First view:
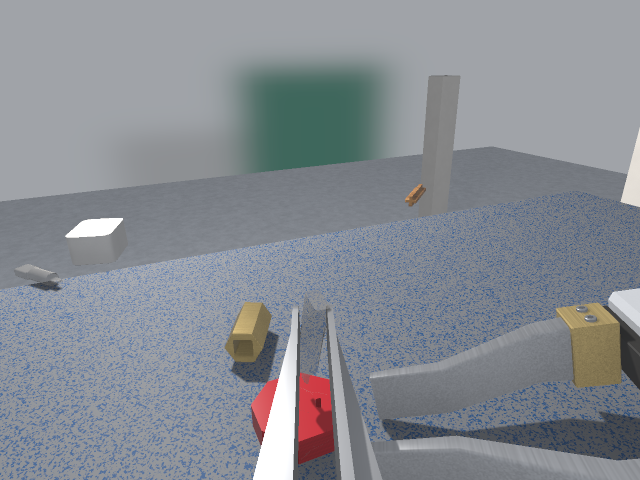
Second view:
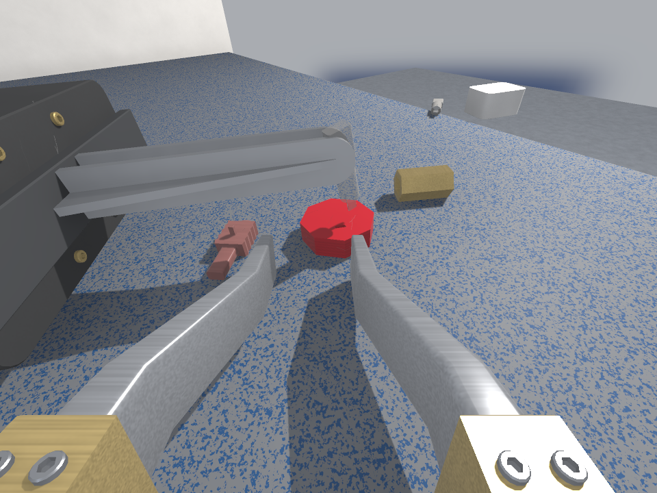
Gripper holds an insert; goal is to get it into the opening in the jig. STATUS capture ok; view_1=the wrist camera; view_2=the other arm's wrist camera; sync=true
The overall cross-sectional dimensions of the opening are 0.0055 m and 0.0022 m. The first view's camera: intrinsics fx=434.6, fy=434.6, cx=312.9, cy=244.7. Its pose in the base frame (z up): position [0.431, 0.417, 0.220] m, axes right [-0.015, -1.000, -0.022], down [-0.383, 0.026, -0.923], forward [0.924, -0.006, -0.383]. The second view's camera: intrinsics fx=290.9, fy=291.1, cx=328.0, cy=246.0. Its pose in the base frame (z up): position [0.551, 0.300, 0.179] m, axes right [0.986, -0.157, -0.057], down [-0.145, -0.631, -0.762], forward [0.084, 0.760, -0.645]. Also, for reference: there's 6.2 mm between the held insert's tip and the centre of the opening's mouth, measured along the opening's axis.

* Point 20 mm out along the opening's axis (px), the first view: (317, 362)
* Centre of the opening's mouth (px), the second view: (340, 226)
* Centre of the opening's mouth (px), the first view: (318, 402)
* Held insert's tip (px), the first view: (304, 379)
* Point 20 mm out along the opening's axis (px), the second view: (339, 190)
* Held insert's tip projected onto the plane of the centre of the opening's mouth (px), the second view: (352, 218)
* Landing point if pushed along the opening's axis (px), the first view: (305, 391)
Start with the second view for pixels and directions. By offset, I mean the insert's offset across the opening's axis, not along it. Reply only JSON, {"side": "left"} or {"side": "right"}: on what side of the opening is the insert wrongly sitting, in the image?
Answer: {"side": "right"}
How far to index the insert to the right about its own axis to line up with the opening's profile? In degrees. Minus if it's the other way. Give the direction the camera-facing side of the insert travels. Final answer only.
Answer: -23
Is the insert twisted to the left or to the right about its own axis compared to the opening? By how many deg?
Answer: Right, 23°
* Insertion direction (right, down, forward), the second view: [0.06, 0.76, 0.64]
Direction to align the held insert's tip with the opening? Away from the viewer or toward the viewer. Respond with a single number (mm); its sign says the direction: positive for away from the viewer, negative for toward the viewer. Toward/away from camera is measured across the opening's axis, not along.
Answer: -6.7
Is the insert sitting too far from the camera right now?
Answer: Yes
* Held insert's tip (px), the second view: (351, 208)
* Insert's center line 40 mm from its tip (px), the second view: (337, 134)
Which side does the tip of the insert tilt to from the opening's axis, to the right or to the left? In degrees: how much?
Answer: Right, 8°
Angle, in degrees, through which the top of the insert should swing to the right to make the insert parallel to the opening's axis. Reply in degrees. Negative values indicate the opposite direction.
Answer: 8
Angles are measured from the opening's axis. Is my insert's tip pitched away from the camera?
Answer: Yes.
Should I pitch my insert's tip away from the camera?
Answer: No.
